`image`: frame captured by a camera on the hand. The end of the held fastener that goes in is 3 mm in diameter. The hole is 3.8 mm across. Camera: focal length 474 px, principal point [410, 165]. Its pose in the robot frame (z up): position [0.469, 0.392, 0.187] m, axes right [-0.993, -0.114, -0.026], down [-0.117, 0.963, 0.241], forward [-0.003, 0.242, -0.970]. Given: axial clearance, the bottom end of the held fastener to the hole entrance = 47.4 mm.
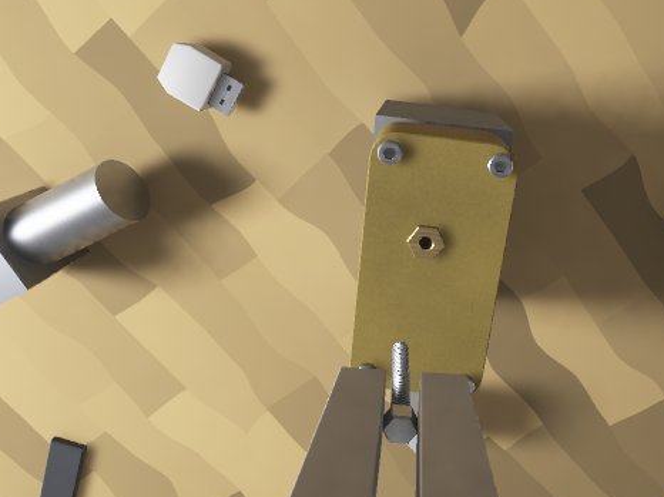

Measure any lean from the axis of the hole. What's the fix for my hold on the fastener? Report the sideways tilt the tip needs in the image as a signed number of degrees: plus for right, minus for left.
2.5°

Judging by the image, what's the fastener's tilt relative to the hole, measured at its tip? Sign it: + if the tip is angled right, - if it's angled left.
-2.5°

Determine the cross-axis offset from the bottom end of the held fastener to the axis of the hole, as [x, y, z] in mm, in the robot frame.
[-4.8, -0.3, 0.0]

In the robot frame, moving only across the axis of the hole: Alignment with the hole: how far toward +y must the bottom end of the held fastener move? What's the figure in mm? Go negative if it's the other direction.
-0.3

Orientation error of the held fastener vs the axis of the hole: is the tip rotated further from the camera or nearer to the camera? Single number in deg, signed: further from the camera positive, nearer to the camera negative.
-0.2

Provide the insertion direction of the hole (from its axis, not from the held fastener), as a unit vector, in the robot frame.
[0.00, 0.00, -1.00]

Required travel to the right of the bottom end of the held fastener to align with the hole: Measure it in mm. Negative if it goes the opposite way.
4.8

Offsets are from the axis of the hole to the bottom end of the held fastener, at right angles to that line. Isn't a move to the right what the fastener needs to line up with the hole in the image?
Yes
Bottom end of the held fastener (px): [400, 348]
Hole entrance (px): [425, 243]
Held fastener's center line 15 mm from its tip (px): [400, 410]
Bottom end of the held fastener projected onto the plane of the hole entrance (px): [408, 242]
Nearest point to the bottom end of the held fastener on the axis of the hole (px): [427, 350]
